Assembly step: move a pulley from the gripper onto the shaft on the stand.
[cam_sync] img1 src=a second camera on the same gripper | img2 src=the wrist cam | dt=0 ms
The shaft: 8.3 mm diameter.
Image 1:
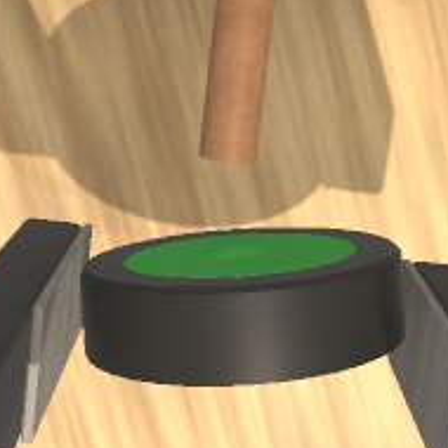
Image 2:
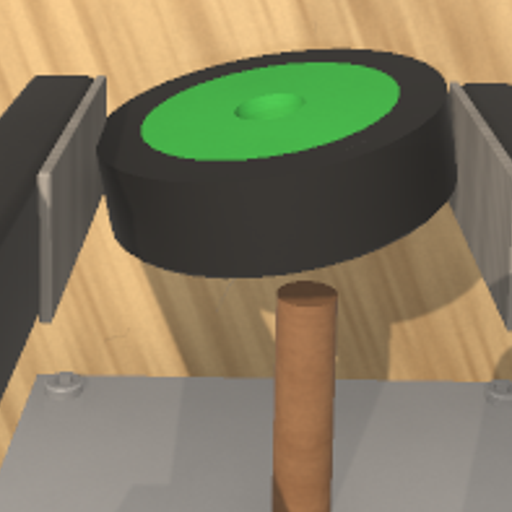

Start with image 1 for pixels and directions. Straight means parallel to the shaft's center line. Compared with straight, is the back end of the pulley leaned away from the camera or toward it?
Toward the camera
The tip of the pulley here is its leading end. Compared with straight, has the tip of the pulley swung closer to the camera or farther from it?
farther
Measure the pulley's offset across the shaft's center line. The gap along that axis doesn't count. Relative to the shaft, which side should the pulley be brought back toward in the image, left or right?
Left
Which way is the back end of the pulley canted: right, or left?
It's canted right.
